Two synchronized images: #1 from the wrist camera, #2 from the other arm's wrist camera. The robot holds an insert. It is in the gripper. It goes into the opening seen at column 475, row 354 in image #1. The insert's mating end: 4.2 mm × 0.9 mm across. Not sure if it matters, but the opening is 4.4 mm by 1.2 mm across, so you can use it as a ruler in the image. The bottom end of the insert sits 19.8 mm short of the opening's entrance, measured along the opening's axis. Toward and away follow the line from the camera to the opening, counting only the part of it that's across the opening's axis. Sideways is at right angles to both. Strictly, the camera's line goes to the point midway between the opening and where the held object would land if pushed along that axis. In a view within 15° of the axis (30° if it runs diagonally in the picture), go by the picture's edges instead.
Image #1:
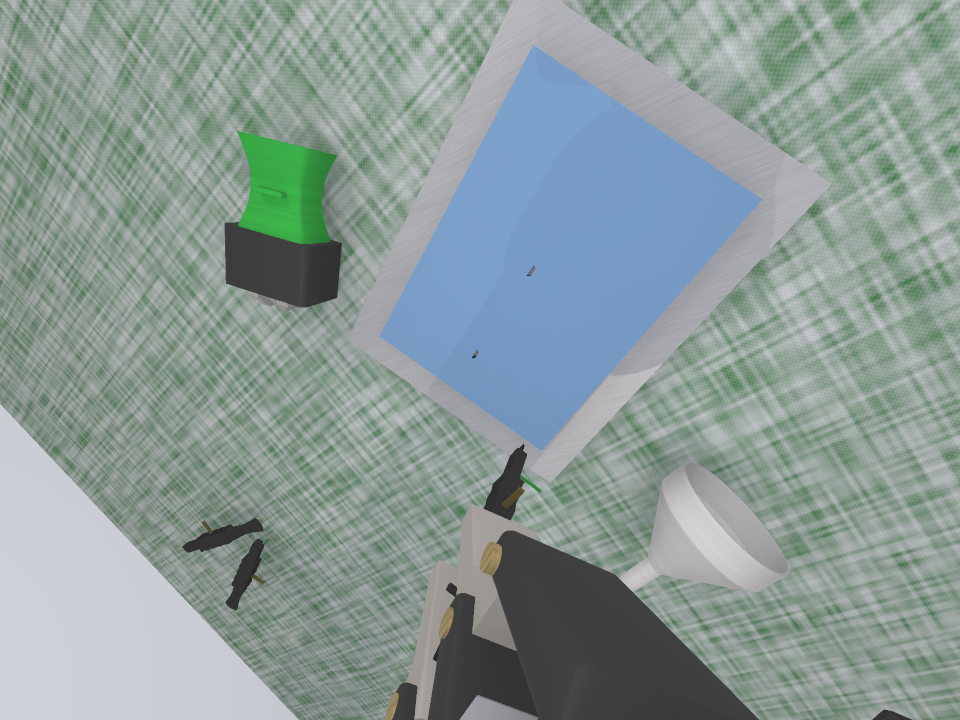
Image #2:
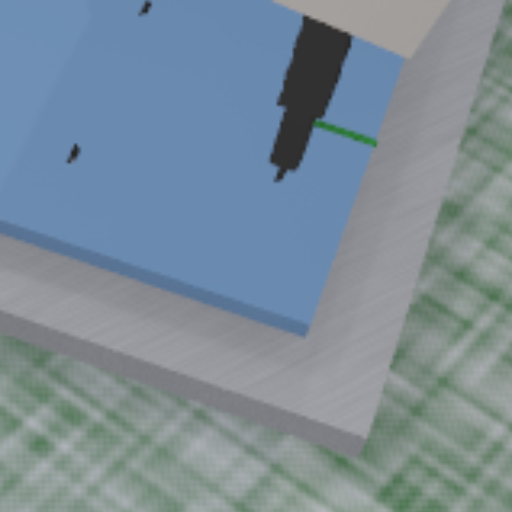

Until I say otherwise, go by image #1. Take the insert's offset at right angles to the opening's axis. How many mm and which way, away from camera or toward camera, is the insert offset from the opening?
14 mm away from the camera.

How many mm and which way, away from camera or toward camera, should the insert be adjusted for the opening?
14 mm toward the camera.
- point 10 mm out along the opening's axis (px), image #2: [83, 108]
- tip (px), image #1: [521, 447]
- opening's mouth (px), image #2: [74, 154]

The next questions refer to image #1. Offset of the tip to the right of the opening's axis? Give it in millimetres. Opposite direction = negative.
30

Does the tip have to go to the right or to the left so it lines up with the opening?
left
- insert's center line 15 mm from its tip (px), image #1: [510, 476]
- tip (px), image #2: [281, 173]
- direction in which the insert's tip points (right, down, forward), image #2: [-0.02, 0.53, 0.85]

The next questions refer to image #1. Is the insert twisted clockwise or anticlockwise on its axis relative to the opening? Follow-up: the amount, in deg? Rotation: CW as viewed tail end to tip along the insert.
clockwise, 1.4°
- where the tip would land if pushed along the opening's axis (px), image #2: [252, 263]
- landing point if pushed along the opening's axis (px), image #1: [529, 420]

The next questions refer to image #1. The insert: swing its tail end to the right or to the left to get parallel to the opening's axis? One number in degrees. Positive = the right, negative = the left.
0.8

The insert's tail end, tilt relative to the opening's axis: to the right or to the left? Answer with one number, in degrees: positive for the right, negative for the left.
-0.8
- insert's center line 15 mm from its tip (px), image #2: [303, 104]

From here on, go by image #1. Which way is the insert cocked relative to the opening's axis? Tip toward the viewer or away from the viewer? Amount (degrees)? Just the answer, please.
toward, 5.7°

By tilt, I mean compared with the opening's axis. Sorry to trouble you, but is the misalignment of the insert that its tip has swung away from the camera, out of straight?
No
